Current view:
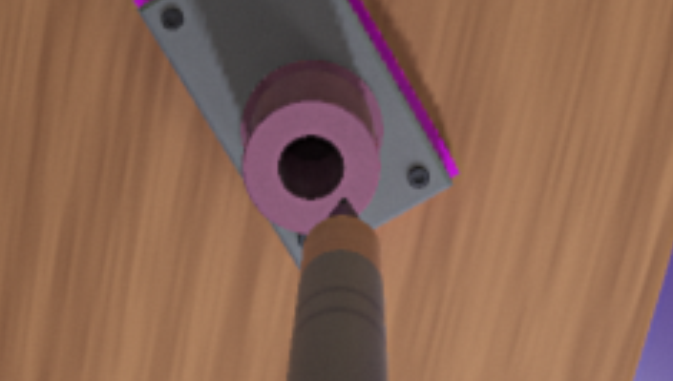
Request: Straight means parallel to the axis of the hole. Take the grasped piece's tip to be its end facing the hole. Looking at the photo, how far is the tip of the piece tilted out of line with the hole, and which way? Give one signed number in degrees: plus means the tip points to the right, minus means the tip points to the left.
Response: 2°
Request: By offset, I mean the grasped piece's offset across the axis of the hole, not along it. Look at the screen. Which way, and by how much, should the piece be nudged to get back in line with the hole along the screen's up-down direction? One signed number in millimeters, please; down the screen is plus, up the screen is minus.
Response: +4.0 mm
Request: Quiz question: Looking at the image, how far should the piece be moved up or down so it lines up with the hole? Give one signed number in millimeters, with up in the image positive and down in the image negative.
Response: -4.0 mm
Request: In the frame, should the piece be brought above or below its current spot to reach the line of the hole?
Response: Below
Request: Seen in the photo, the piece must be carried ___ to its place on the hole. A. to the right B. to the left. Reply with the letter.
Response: B
